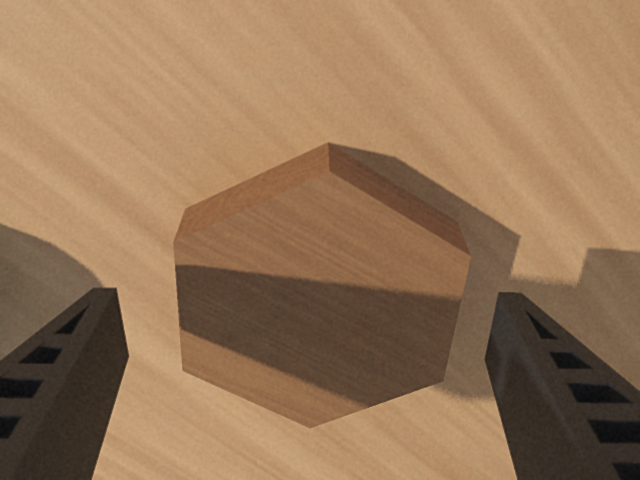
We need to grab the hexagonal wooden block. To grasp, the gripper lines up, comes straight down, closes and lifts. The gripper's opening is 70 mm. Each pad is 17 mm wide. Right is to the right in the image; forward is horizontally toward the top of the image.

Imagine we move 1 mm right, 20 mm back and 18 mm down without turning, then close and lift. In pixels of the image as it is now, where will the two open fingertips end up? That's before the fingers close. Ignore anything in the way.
(163, 341) and (466, 344)

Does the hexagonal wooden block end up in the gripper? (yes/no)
yes

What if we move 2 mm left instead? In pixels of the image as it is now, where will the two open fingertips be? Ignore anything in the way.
(110, 322) and (478, 326)
